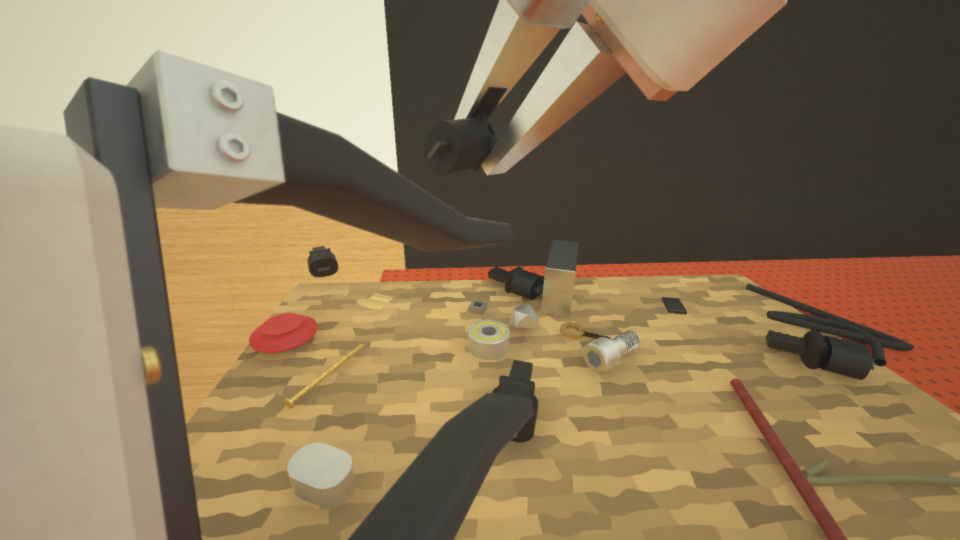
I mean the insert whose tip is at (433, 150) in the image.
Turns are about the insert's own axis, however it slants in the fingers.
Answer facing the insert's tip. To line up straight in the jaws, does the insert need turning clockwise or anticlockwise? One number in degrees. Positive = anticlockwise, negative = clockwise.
7
